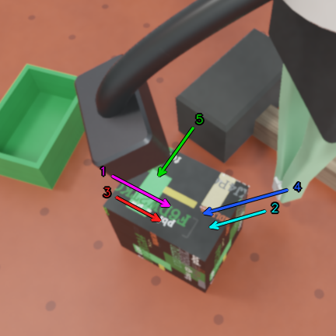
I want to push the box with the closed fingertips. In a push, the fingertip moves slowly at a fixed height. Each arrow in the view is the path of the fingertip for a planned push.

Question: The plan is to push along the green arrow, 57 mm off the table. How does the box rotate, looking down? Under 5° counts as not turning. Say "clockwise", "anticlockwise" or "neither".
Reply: anticlockwise
